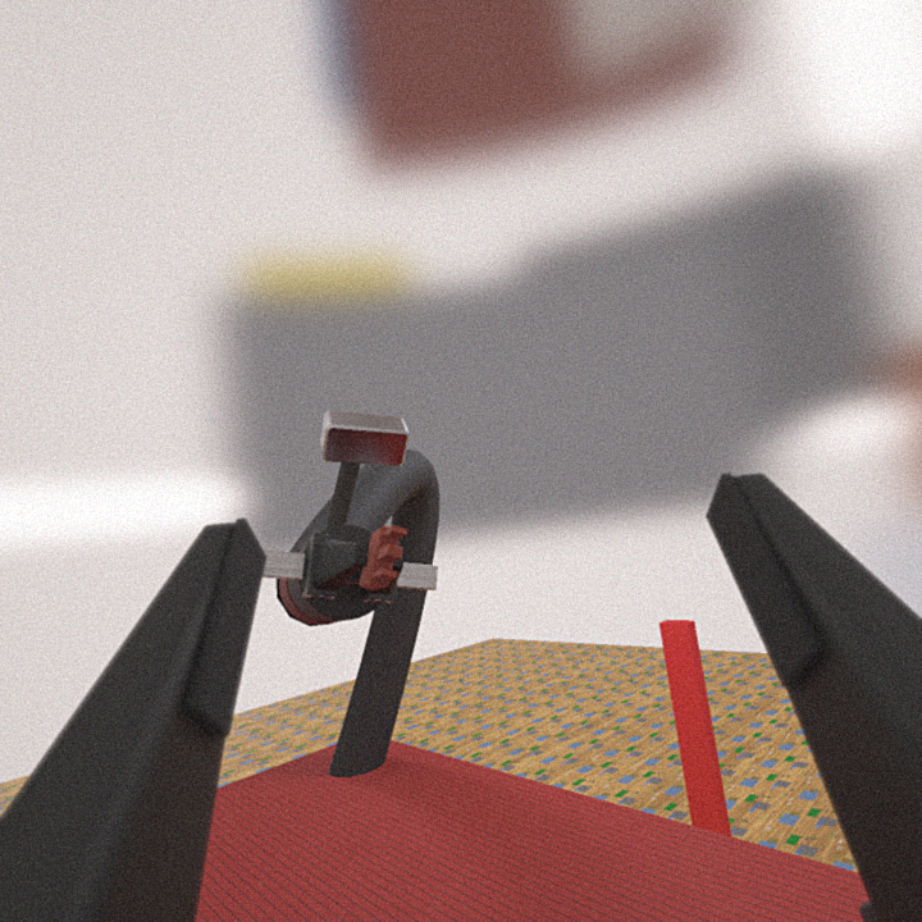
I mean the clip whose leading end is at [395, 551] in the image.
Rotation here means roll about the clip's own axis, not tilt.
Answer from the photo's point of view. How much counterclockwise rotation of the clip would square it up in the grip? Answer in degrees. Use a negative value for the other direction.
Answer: 9.3
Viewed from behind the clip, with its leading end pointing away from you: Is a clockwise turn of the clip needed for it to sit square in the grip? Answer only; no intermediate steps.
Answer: Yes
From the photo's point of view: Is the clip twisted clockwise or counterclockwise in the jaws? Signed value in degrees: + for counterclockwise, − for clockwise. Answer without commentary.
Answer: -9.3
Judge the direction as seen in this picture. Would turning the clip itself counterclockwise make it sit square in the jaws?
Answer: Yes
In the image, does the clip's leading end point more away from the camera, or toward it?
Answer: Toward
